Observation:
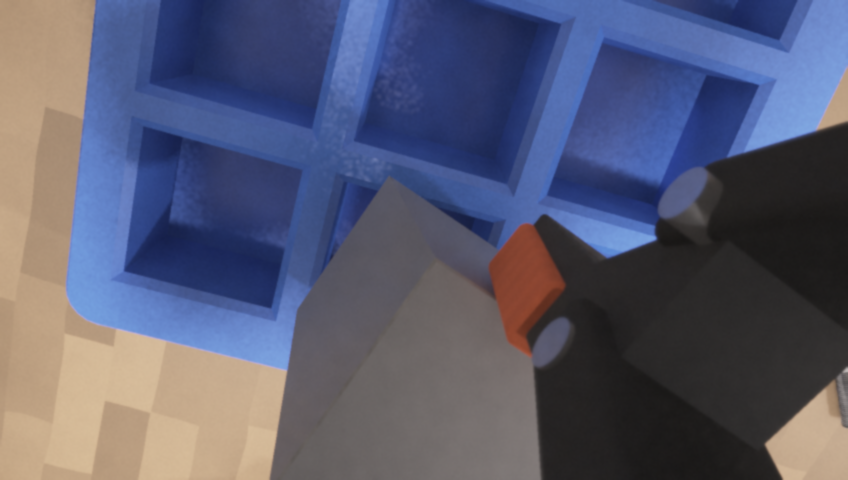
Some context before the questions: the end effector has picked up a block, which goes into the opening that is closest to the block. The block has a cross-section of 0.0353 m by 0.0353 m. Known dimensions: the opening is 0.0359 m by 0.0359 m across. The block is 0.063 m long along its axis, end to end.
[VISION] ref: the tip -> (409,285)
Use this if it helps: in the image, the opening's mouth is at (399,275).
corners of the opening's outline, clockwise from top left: (342,183), (495,225), (450,358), (308,322)
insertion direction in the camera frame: [0.00, -0.33, 0.94]
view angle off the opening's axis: 23 degrees
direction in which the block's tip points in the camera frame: [-0.14, -0.25, 0.96]
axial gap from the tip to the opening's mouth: 0.0094 m
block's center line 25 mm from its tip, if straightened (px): (406,340)
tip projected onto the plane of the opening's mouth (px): (410,269)
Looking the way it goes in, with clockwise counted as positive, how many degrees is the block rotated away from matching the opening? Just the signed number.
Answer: +20
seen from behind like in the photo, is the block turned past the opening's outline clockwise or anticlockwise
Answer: clockwise
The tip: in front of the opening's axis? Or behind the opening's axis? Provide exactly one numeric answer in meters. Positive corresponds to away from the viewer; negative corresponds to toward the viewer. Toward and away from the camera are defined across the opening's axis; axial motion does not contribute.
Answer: -0.0016
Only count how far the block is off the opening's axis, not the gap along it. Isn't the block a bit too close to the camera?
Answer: Yes
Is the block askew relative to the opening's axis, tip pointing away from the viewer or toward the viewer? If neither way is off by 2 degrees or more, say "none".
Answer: away
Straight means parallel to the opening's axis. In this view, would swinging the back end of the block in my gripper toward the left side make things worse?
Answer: No
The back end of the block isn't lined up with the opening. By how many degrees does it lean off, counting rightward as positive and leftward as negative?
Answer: +7°
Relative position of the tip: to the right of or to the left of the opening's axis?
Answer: right
